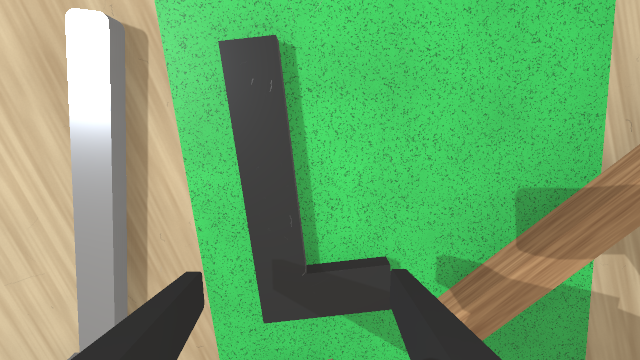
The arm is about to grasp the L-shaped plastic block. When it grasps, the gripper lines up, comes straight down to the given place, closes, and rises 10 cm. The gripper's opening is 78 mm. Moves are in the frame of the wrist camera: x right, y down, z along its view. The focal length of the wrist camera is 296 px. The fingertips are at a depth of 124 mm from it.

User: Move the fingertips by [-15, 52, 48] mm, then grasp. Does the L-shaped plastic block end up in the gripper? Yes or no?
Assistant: No

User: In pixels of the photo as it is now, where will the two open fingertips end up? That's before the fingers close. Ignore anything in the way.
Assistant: [210, 348] and [345, 346]

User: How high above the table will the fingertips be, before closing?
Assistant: 8 mm

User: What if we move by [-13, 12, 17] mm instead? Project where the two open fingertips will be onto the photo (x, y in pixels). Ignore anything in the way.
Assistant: [190, 300] and [354, 297]

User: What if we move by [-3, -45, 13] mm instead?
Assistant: [208, 179] and [377, 178]

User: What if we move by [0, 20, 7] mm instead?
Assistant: [209, 326] and [385, 324]

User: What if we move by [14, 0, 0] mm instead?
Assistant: [237, 288] and [423, 285]

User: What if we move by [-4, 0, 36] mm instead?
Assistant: [222, 263] and [366, 262]

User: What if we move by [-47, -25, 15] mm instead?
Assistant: [115, 222] and [283, 220]

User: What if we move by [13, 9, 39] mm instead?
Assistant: [255, 278] and [397, 276]
